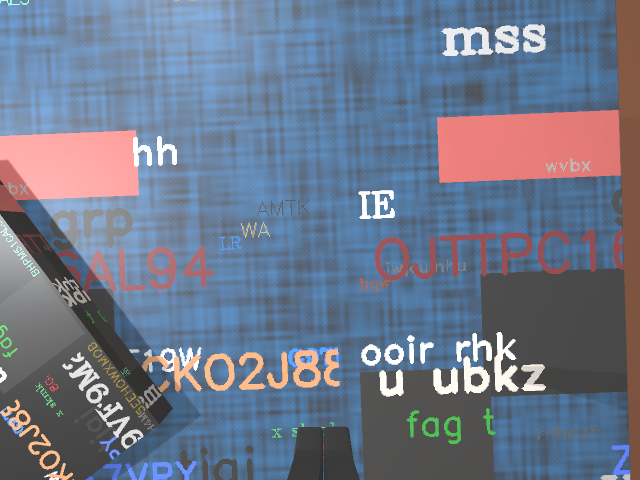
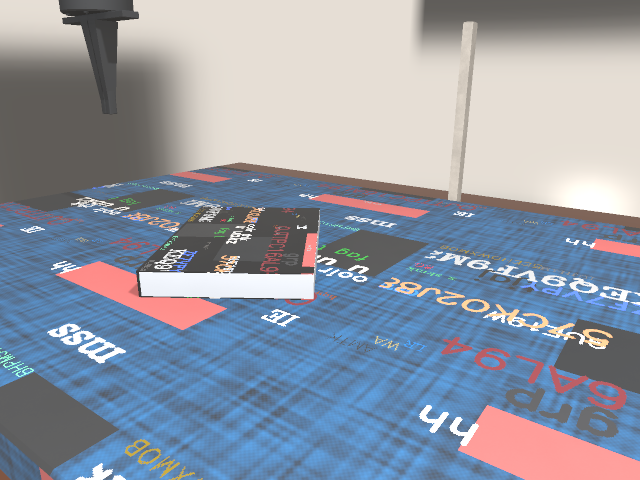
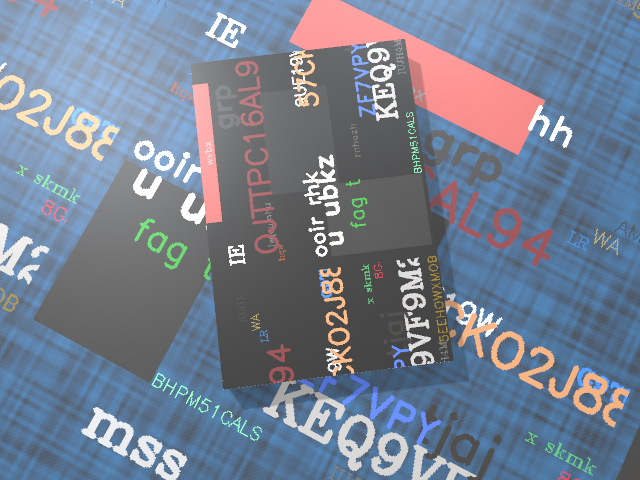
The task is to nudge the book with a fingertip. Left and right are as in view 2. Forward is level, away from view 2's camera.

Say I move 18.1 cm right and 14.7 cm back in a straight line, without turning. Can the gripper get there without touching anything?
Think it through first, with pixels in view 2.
Path of the gripper's tip: [109, 113] to [269, 128]
Height above the table: 11.3 cm to 11.3 cm
Nothing is in the way.
Answer: Yes
